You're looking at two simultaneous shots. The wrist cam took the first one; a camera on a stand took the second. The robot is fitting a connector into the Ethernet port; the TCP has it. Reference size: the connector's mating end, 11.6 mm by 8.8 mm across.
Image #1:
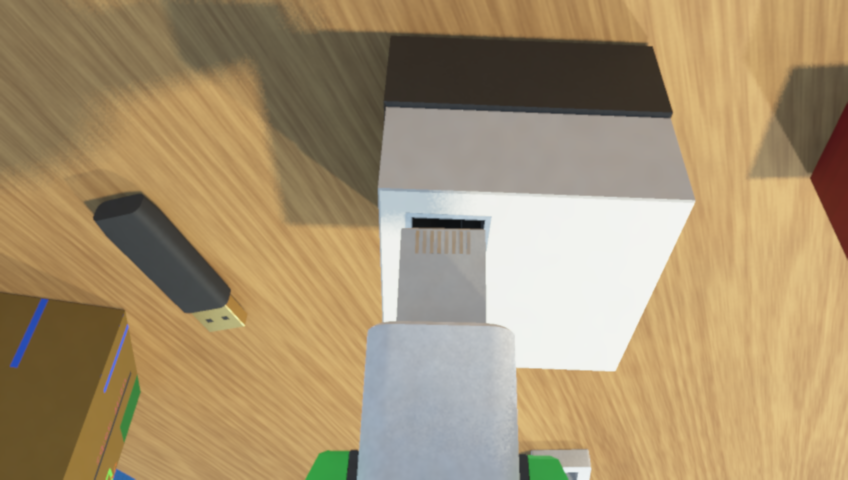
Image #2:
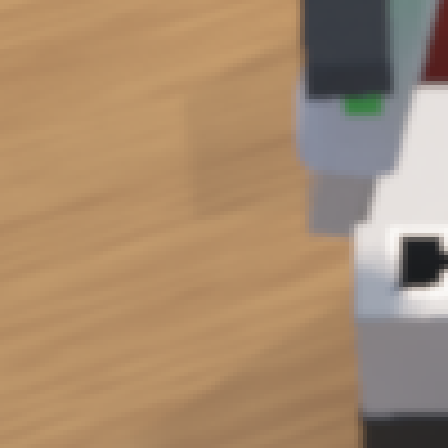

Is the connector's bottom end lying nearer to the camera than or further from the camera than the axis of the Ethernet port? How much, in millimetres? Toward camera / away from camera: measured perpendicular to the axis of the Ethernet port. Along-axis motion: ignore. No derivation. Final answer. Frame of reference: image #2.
0 mm
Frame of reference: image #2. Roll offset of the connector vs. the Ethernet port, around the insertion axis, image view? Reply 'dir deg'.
ccw 2
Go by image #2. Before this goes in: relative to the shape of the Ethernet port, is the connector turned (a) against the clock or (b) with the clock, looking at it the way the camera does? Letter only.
a
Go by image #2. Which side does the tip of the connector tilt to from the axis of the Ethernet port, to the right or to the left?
left
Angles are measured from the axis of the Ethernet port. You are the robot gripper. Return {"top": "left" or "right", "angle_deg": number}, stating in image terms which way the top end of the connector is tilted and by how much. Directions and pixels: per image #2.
{"top": "right", "angle_deg": 12}
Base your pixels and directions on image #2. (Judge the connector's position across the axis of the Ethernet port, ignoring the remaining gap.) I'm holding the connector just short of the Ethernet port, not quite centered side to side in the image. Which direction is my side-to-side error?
Leftward.
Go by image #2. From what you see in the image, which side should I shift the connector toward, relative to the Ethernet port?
The right
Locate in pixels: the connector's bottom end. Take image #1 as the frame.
(442,239)
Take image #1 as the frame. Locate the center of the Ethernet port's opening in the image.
(447,232)
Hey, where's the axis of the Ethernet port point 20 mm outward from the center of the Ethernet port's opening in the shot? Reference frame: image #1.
(446,335)
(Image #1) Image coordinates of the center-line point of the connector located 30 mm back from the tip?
(438,457)
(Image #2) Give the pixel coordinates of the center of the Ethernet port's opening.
(421,261)
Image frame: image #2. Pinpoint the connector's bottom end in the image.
(329,209)
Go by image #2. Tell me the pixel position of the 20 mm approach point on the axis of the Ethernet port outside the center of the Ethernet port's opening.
(414,160)
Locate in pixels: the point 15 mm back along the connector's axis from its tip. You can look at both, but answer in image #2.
(346,133)
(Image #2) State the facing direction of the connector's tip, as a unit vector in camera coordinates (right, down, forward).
[-0.25, 0.67, 0.70]
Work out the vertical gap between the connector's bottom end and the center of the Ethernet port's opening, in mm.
12 mm
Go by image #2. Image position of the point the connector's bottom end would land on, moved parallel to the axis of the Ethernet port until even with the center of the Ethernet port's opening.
(335,270)
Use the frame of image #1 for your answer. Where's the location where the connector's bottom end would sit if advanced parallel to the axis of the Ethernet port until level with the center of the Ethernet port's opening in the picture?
(443,178)
